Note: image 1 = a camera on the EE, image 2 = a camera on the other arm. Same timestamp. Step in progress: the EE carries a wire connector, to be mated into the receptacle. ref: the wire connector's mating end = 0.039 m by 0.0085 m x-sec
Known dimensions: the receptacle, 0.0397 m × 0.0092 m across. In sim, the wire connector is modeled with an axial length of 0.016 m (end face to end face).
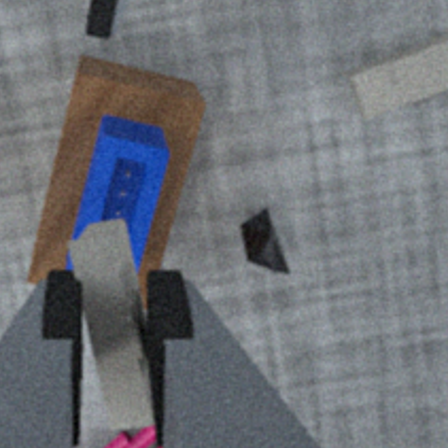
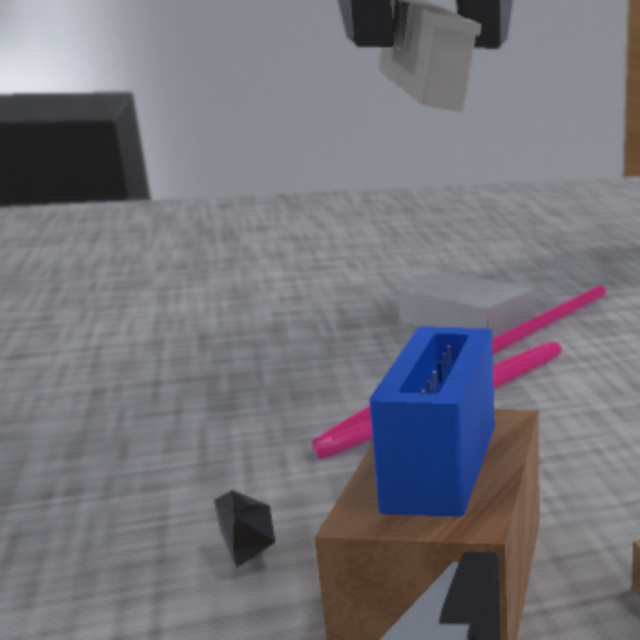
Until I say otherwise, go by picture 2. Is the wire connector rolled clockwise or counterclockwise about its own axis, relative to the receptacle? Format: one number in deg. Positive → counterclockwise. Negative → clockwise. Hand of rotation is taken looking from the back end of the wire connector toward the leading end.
27
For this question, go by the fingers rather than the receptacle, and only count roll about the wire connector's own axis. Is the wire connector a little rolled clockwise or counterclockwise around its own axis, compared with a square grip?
counterclockwise
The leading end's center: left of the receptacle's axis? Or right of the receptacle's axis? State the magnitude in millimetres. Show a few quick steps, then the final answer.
Leading end at (417, 90), receptacle at (436, 361)
Gap along the axis ≈ 61.7 mm
Pushed straight in, it lands at (433, 366)
Its miss has a component of 3.7 px left
Scale that way ≈ 4.31 px/mm
Offset = 3.7 / 4.31 = 0.9 mm
Answer: left, 0.9 mm
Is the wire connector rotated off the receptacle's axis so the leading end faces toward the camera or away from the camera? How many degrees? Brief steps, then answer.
If it were straight, the wire connector would be seen about 85° from end-on
It's seen about 83° from end-on
Its back end leans 85 - 83 = 2° toward the camera, so its leading end points away from the camera
Answer: away, 2°
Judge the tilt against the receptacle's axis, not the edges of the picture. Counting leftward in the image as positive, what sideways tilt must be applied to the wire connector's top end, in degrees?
12°
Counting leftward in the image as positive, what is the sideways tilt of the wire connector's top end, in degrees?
-12°
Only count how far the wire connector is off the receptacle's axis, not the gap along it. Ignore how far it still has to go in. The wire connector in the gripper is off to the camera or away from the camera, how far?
To the camera, 3.3 mm.
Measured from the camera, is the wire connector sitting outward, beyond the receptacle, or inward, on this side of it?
Inward
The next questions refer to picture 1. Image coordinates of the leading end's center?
(124, 305)
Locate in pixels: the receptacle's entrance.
(115, 224)
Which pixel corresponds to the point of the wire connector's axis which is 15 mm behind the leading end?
(112, 332)
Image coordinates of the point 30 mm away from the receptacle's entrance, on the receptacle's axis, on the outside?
(117, 264)
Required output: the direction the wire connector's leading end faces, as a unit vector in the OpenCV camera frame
[0.20, -0.17, 0.96]
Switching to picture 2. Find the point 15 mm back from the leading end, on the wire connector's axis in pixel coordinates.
(428, 14)
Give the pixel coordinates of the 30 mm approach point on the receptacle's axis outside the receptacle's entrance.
(429, 236)
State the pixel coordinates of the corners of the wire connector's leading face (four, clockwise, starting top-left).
(377, 70), (414, 77), (464, 112), (421, 105)
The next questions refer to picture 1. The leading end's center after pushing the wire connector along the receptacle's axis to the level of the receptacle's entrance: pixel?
(118, 213)
